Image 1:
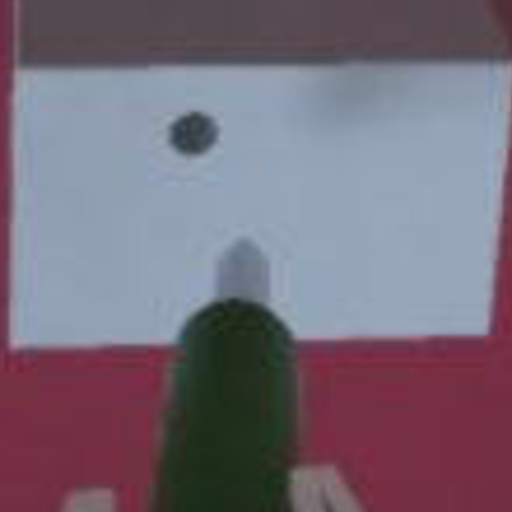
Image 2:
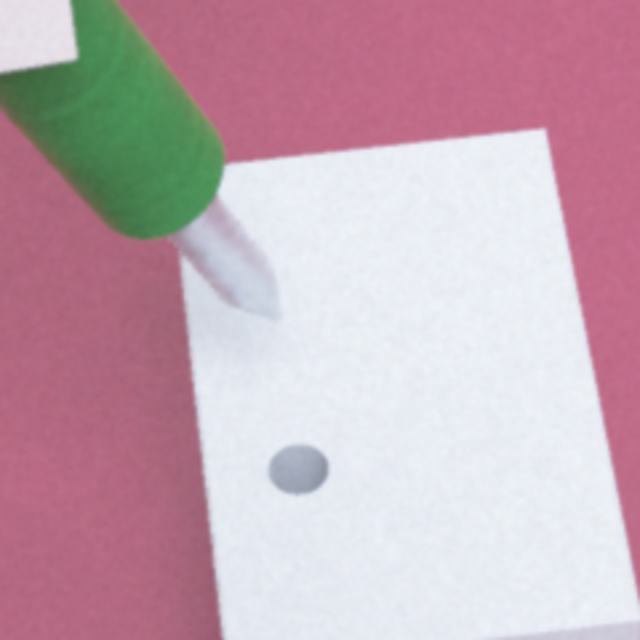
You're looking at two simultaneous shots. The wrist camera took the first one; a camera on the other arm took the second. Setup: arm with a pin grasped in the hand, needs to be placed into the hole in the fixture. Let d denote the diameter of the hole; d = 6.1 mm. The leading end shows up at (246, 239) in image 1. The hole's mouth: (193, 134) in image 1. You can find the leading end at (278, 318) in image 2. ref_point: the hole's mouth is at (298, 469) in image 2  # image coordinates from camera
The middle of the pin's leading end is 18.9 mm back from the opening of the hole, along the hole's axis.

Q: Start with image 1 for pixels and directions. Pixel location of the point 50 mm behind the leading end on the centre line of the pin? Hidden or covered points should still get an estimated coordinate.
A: (226, 483)
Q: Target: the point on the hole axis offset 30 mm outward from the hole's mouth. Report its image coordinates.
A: (220, 315)
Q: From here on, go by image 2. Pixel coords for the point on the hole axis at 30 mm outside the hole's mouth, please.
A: (276, 277)
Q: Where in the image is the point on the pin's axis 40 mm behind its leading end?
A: (106, 112)
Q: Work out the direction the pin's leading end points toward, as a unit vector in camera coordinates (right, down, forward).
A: [0.26, 0.27, 0.93]
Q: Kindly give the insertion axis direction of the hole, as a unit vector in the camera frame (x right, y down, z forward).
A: [-0.01, 0.48, 0.88]
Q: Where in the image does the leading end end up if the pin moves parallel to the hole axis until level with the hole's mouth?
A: (292, 435)
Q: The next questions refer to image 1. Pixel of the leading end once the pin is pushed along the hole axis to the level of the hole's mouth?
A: (226, 132)
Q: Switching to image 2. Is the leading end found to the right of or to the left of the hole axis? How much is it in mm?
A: Left, 0.3 mm
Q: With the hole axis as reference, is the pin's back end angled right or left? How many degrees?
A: Left, 17°
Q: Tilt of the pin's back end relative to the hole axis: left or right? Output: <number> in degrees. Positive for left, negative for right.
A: 17
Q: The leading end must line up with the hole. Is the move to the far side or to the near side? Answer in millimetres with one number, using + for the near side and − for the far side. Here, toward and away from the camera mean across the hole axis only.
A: 4.1
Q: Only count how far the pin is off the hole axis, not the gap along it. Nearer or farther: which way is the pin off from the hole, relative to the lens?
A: Farther
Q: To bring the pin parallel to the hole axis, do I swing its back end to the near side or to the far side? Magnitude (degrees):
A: Far side, 10°
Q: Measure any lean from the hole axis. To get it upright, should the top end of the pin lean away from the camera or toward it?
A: away
